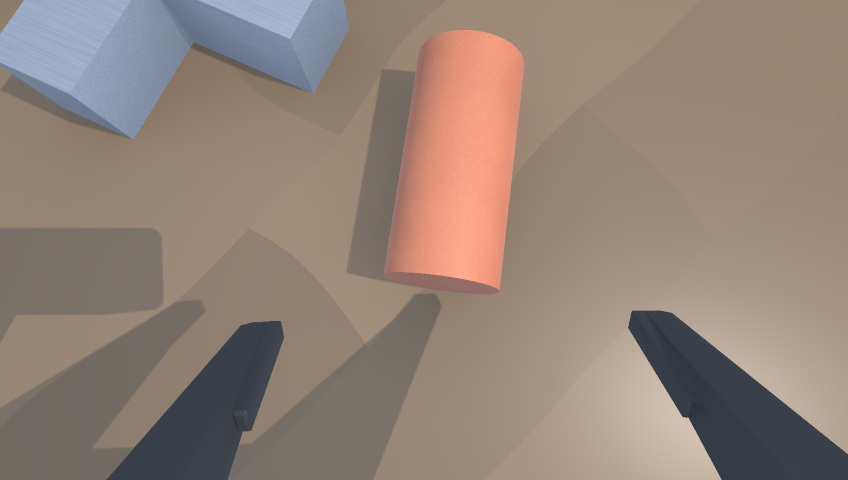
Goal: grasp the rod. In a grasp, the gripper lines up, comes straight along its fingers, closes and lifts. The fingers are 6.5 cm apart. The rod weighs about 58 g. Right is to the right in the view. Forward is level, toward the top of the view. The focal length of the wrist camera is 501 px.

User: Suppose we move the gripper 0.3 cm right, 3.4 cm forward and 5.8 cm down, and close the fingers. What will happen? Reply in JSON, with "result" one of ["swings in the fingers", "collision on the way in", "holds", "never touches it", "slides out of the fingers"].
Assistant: {"result": "holds"}

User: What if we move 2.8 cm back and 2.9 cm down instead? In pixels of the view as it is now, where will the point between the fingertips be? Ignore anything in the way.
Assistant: (449, 452)

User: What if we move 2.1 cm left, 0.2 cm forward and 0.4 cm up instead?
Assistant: (341, 310)

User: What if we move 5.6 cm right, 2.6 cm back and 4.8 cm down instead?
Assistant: (652, 430)

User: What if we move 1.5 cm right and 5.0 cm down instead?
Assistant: (498, 331)

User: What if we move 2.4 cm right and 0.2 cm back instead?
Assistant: (583, 331)
